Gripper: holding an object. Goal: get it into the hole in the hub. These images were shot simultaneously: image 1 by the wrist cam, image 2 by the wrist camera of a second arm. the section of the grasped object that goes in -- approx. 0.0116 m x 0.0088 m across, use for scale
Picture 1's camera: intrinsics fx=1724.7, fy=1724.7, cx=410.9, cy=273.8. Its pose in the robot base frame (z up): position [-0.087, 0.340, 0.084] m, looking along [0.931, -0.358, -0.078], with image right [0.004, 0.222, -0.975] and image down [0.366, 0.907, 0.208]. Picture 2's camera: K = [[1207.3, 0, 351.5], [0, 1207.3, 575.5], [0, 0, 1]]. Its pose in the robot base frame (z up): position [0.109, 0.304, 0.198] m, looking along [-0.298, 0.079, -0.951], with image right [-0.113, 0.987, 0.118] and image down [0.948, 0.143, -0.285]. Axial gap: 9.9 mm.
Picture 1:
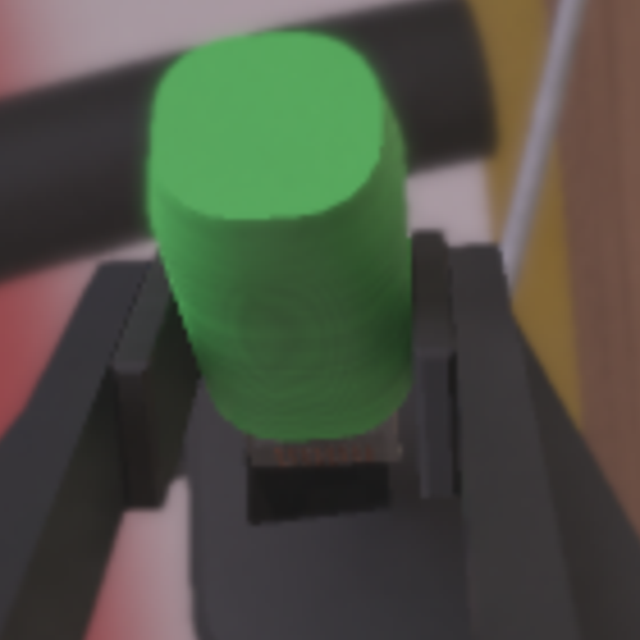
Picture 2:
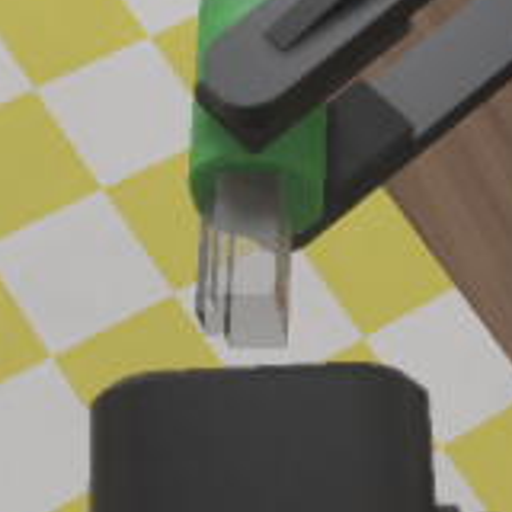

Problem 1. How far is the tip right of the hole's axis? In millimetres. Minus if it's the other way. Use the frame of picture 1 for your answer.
2.1
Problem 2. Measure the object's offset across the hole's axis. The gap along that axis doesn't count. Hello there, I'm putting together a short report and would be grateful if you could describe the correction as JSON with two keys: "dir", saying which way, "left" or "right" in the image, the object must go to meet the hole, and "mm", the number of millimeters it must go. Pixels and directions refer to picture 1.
{"dir": "left", "mm": 2.1}
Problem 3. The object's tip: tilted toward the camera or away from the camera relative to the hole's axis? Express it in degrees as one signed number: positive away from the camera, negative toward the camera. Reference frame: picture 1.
4.3
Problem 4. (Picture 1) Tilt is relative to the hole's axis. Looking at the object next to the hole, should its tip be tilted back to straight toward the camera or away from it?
Its tip should be tilted back toward the camera.
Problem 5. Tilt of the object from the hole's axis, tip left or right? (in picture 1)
left
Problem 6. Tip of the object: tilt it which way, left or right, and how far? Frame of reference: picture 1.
2.6° to the right
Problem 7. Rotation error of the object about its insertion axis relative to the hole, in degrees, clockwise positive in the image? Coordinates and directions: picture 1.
+3.2
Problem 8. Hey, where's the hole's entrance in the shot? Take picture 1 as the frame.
[317, 478]
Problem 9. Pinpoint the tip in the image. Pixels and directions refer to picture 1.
[325, 426]
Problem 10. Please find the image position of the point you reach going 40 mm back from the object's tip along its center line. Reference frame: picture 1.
[277, 176]
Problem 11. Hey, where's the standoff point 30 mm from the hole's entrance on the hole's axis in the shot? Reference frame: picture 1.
[256, 309]
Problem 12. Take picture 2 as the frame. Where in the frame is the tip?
[250, 324]
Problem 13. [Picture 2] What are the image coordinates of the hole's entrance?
[250, 404]
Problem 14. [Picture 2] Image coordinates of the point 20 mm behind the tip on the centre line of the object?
[258, 162]
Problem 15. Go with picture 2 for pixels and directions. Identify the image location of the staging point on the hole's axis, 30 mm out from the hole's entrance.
[243, 144]
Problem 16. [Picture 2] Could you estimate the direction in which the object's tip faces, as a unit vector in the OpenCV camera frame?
[-0.02, 0.96, -0.29]
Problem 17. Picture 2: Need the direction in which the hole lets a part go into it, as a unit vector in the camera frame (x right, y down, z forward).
[0.04, 0.97, -0.23]
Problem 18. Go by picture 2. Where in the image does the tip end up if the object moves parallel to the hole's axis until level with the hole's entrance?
[252, 412]
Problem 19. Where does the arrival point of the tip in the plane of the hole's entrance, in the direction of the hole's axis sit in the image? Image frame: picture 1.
[341, 475]
